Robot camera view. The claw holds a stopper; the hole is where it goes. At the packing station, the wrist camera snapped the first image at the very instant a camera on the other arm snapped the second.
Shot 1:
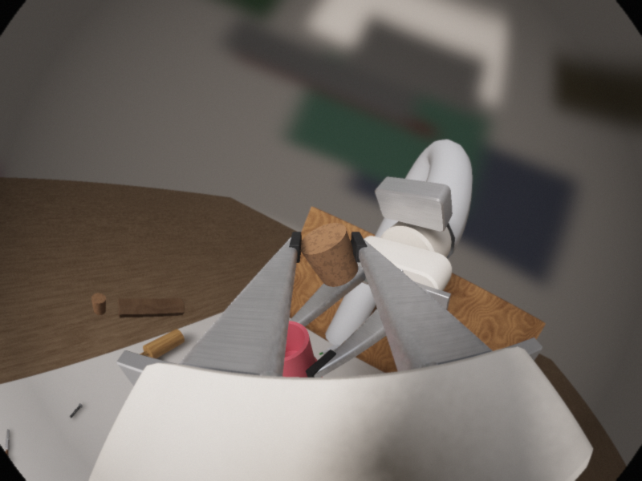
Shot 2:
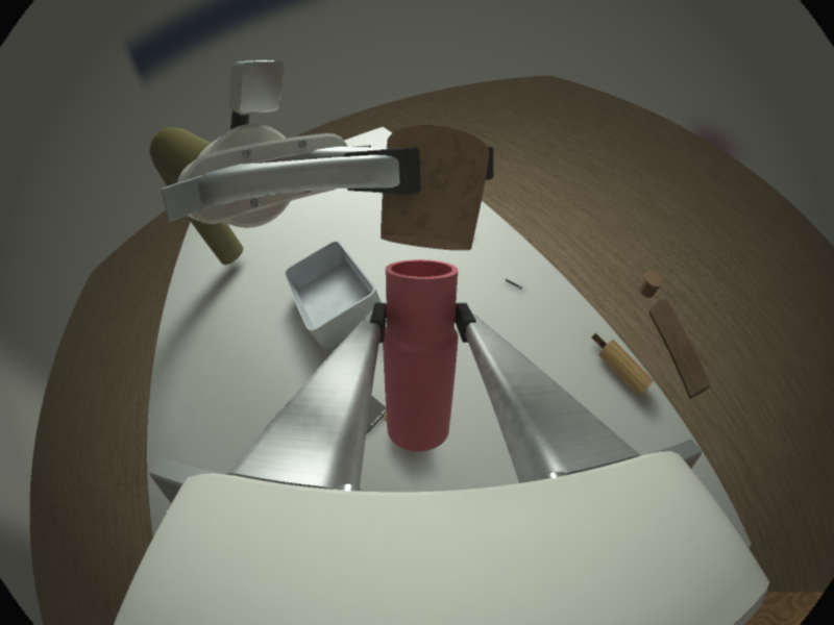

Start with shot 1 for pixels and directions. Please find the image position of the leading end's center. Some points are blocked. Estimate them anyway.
[339, 272]

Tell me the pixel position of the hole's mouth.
[281, 339]

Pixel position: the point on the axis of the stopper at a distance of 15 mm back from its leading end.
[331, 255]

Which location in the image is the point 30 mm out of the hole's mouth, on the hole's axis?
[269, 303]

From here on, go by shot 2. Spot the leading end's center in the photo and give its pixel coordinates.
[425, 243]

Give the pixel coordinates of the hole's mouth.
[421, 268]

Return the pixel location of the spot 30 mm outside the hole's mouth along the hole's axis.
[423, 204]

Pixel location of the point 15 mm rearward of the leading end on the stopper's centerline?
[432, 193]

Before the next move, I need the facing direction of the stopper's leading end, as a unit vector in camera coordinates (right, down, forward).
[-0.12, 0.99, 0.12]

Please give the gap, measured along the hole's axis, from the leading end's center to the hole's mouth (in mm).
22.0

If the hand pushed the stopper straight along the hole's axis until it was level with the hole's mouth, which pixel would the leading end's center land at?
[424, 314]

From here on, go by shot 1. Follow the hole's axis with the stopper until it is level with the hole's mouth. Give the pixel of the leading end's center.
[342, 297]

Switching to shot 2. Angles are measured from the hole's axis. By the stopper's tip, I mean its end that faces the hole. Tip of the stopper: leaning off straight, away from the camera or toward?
Toward

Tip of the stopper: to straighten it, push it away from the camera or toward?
Away

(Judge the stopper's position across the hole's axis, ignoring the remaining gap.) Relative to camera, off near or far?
Near

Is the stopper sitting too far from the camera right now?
No

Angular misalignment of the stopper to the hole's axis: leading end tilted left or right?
Left

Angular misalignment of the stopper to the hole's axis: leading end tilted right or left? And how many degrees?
6 degrees left

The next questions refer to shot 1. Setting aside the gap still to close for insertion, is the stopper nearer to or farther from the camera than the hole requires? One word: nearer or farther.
farther

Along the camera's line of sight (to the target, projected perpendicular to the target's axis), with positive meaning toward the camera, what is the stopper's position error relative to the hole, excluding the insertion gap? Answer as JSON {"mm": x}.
{"mm": -29.8}
